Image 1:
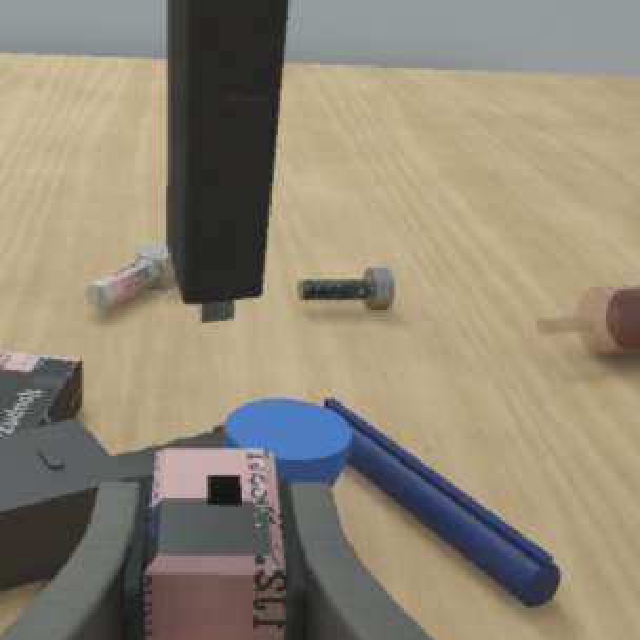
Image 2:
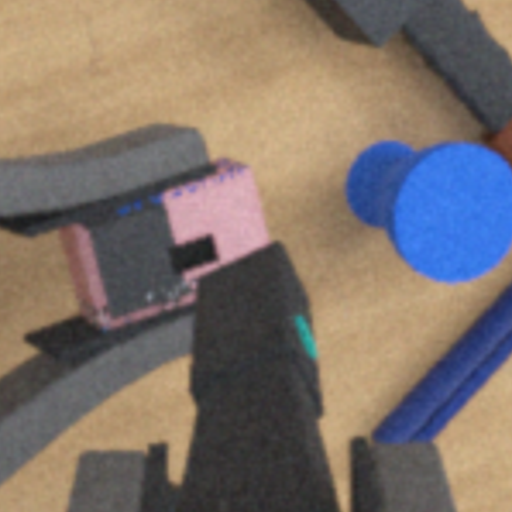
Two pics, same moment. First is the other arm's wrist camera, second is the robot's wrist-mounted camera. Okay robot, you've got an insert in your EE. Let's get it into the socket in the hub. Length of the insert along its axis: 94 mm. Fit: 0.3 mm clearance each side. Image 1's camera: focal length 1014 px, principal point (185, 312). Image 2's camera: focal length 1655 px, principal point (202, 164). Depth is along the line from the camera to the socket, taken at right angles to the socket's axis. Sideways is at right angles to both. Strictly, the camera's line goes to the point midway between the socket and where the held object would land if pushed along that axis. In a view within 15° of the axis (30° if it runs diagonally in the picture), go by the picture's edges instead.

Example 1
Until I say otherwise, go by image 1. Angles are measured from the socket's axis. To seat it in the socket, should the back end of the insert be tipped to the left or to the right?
left
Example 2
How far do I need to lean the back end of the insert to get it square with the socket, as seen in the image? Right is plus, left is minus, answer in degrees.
-2°
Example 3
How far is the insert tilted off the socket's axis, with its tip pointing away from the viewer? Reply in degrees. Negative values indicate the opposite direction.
20
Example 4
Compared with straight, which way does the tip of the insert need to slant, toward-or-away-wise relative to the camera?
Toward the camera
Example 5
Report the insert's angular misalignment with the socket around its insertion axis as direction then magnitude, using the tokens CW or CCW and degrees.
CCW 12
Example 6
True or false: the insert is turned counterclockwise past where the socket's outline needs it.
True
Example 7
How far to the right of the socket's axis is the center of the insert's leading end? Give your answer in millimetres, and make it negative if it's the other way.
-2
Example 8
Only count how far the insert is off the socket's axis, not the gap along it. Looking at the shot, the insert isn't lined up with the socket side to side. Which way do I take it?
Right
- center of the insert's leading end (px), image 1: (211, 303)
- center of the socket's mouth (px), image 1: (224, 489)
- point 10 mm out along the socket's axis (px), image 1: (224, 431)
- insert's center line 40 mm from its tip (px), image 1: (223, 40)
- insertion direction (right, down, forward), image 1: [0.01, 0.92, 0.38]
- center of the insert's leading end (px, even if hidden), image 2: (252, 276)
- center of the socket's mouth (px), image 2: (193, 254)
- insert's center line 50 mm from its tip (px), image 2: (256, 404)
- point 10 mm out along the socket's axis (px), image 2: (212, 264)
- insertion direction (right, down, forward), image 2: [-0.31, -0.11, 0.94]
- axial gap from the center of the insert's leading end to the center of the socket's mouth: 30 mm
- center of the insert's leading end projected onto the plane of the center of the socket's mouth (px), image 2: (191, 243)
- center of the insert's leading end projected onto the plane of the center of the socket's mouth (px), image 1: (212, 489)
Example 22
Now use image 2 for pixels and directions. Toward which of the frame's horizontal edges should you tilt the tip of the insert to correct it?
Toward the bottom edge
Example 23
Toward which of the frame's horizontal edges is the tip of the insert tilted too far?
Toward the top edge
